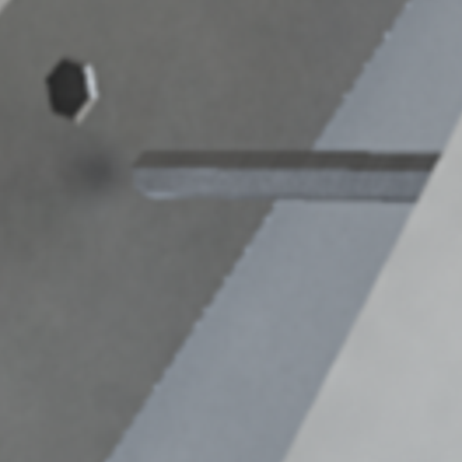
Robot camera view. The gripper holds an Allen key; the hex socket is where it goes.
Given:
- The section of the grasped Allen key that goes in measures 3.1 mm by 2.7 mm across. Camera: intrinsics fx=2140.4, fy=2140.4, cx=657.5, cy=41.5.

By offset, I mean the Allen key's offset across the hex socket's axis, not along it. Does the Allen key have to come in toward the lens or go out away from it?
in
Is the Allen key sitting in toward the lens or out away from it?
out
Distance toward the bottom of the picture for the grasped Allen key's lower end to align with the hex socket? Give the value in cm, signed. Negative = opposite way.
-0.53
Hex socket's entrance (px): [71, 88]
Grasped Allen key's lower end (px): [146, 173]
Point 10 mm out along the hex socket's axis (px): [192, 87]
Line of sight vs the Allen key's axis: 46°
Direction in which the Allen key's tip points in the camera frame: [-0.86, 0.02, 0.51]
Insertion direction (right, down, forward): [-0.86, 0.02, 0.51]
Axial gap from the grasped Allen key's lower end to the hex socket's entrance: 0.19 cm
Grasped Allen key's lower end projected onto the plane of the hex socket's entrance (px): [124, 173]
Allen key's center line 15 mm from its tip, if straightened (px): [331, 176]
